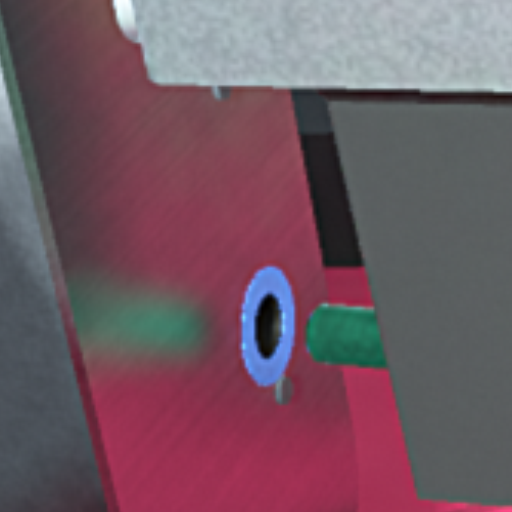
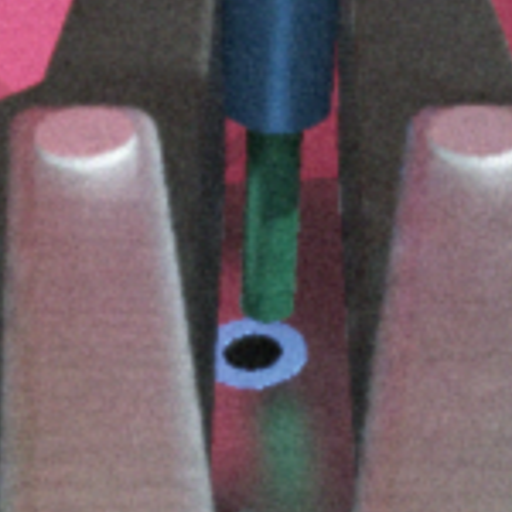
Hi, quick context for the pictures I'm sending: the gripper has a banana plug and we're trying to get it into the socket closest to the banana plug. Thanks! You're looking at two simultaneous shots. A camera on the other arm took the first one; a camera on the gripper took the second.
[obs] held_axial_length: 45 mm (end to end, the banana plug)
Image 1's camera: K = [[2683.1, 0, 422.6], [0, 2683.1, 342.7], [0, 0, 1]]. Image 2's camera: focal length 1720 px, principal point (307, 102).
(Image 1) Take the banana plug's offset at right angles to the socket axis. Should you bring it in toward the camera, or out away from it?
Out away from it
